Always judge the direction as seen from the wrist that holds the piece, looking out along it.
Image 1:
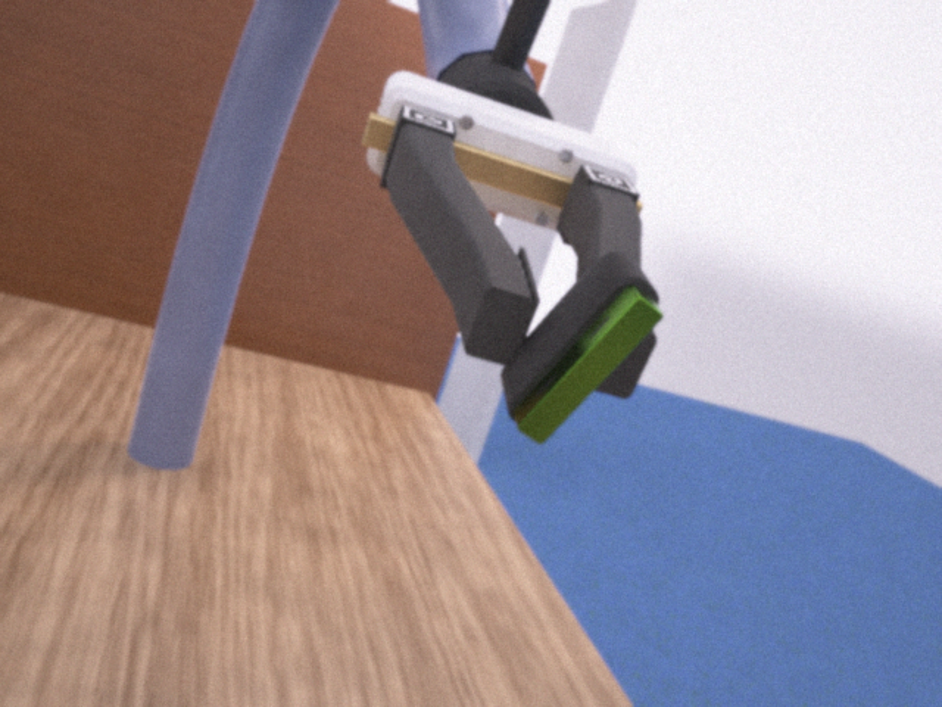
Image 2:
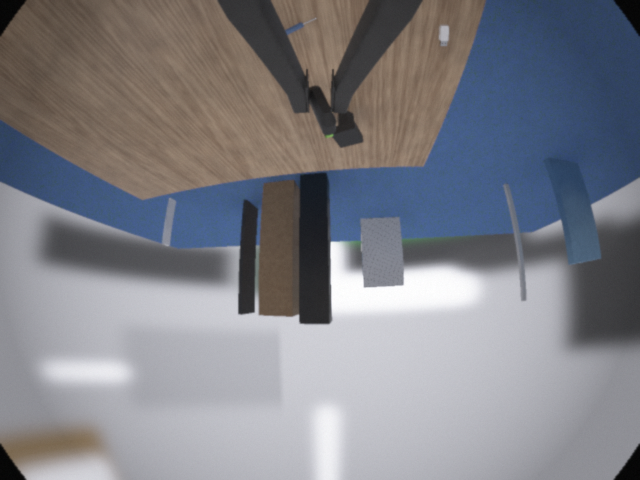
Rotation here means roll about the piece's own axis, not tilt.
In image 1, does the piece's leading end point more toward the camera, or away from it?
toward

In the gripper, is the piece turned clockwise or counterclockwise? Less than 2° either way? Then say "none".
counterclockwise
